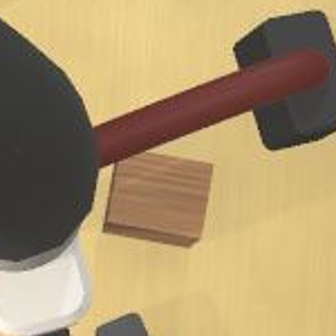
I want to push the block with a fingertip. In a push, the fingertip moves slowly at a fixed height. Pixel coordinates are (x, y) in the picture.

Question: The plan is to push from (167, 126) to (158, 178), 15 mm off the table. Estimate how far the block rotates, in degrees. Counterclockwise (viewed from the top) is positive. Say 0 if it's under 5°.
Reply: 0
